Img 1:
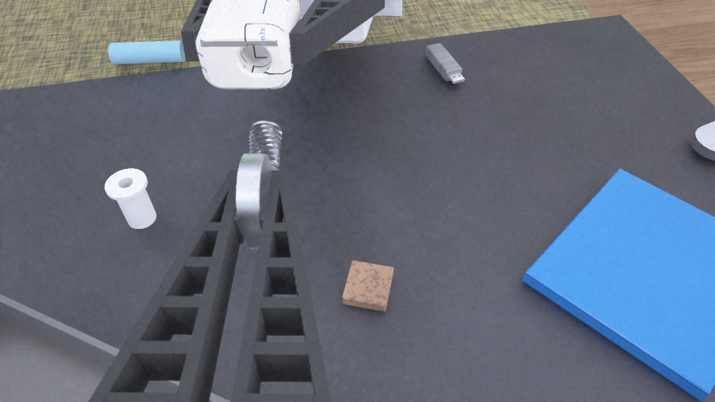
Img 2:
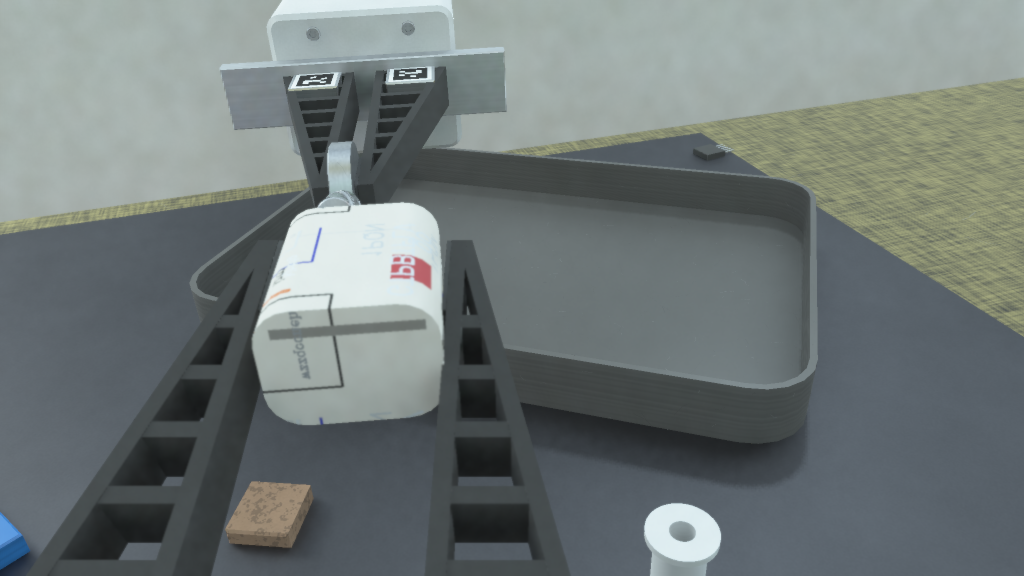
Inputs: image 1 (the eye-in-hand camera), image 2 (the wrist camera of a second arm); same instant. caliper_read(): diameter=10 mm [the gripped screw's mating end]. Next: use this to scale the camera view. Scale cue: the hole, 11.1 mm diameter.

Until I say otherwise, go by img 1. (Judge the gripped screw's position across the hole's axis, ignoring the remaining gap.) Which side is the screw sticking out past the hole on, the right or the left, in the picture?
right
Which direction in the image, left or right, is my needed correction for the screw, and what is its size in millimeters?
Left, 8.0 mm
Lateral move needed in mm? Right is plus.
-8.0 mm
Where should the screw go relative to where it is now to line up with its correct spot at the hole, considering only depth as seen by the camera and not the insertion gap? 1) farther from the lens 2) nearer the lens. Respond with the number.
2
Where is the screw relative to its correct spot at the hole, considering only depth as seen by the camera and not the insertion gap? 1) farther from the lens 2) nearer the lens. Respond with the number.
1
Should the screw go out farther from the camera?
No
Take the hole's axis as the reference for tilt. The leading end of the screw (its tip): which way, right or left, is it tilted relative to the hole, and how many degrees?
Left, 5°
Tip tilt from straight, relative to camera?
16° toward the camera.
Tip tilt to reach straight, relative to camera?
16° away from the camera.
